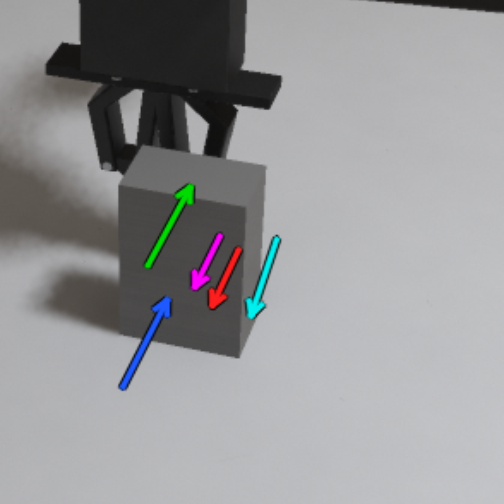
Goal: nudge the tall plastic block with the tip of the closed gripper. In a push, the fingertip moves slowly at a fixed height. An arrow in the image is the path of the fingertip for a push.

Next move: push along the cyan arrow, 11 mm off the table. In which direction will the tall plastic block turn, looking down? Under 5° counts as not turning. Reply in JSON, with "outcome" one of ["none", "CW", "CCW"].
{"outcome": "CW"}
